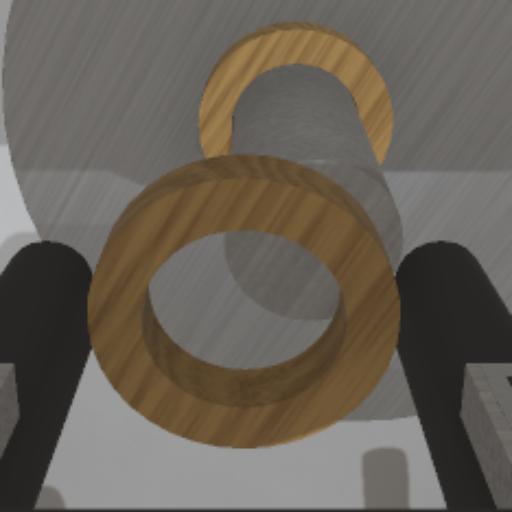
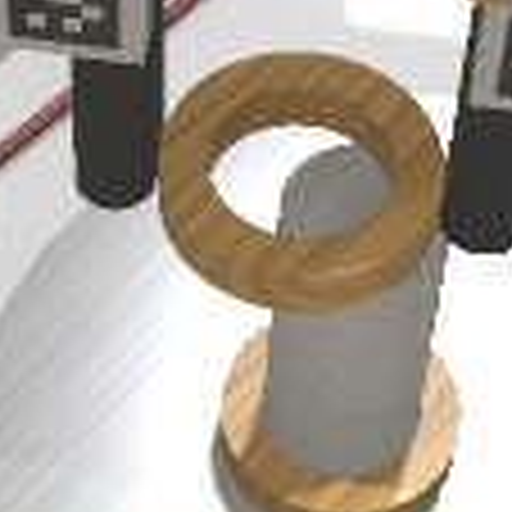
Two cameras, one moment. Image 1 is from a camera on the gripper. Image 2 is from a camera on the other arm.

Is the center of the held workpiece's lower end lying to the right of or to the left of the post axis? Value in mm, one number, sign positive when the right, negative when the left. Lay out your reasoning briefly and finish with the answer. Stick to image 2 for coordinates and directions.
Leading end at (298, 197), post at (366, 212)
Gap along the axis ≈ 5.5 mm
Pushed straight on, it lands at (296, 224)
Its miss has a component of 68.5 px to the left
Scale that way ≈ 8.16 px/mm
Offset = 68.5 / 8.16 = 8.4 mm
Answer: -8.4
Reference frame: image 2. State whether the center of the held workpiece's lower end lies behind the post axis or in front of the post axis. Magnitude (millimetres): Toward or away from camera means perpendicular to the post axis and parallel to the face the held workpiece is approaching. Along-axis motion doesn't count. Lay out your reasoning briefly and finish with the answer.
Image 2: leading end at (298, 197), post at (366, 212)
Image 1: leading end at (244, 289), post at (313, 243)
Let g be the gap along the axis, d the offset away from image 2's camera, and s the offset to the right in image 2
s ≈ -8.4 mm
In image 2 it looks 0.7 mm out along the axis: 0.6 g + 0.8 d + 0.02 s = 0.7
In image 1 it looks 4.1 mm out along the axis: 0.46 g - 0.88 d + 0.13 s = 4.1
Solving: g = 5.5 mm, d = -3.0 mm
Answer: 3.0 mm in front
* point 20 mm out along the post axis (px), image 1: (327, 335)
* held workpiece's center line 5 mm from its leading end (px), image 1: (244, 312)
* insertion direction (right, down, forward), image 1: [0.00, -0.37, 0.93]
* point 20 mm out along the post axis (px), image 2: (380, 108)
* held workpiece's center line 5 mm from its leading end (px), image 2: (301, 171)
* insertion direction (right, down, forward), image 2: [-0.03, 0.65, 0.76]
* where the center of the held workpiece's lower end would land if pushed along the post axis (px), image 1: (245, 266)
